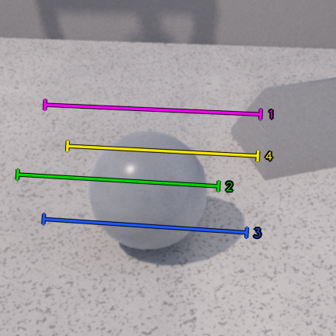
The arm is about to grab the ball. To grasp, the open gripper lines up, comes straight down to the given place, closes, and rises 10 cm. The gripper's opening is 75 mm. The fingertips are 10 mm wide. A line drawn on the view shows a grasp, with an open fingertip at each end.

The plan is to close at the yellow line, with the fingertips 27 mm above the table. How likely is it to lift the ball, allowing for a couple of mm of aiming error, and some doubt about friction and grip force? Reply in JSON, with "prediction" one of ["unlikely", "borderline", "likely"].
{"prediction": "unlikely"}
